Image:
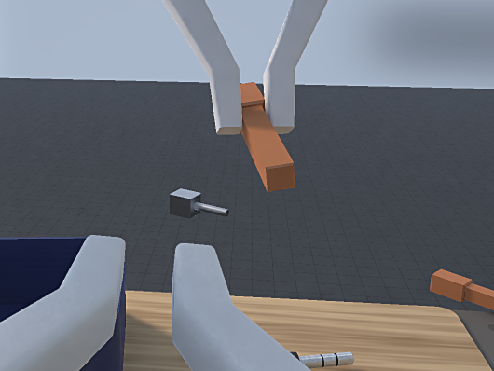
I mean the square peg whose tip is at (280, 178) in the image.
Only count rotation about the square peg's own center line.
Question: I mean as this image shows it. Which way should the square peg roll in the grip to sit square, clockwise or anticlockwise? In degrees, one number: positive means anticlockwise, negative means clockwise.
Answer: -9
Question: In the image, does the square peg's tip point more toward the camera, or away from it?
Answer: toward
